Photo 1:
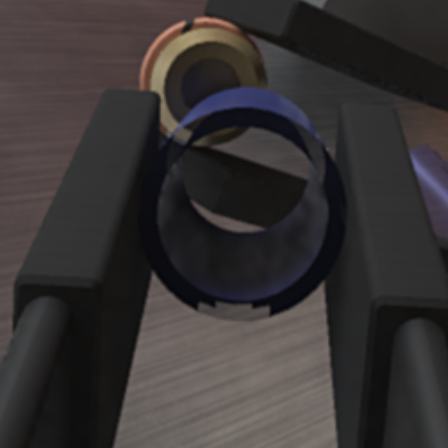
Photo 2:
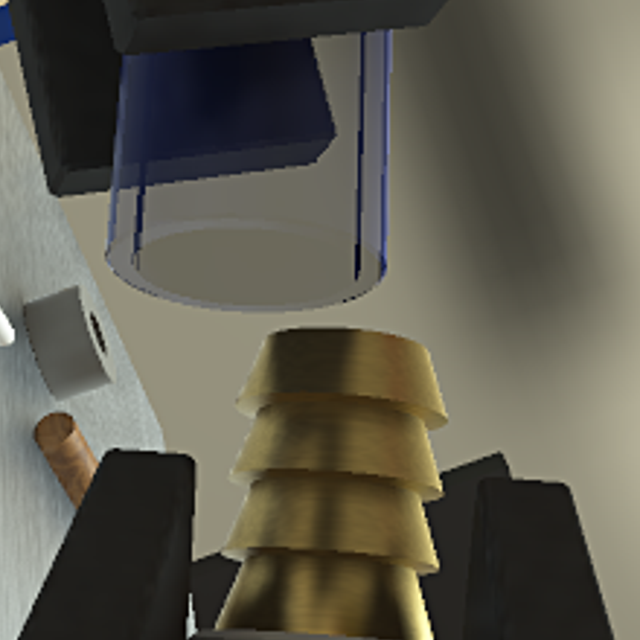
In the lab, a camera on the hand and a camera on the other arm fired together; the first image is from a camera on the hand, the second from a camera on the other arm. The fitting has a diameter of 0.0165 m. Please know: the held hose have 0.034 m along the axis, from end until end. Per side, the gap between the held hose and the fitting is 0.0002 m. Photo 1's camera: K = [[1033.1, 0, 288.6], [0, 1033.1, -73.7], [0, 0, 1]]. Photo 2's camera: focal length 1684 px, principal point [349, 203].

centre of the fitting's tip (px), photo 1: [210, 88]
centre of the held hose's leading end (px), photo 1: [246, 167]
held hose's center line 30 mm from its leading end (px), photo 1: [243, 205]
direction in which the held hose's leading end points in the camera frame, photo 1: [-0.03, 0.10, 0.99]
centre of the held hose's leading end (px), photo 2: [246, 269]
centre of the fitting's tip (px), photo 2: [346, 347]
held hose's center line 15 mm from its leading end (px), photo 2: [255, 87]
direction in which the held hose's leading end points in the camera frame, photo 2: [-0.03, 0.93, -0.38]
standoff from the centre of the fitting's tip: 4 mm
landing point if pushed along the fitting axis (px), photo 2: [242, 315]
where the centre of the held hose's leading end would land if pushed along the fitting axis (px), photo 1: [243, 163]
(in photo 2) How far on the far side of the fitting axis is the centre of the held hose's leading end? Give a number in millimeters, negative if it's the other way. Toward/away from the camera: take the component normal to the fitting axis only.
-8
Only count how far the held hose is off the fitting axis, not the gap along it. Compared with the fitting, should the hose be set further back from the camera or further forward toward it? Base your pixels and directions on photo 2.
Further back
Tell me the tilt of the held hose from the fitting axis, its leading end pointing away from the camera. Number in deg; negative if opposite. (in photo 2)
-5
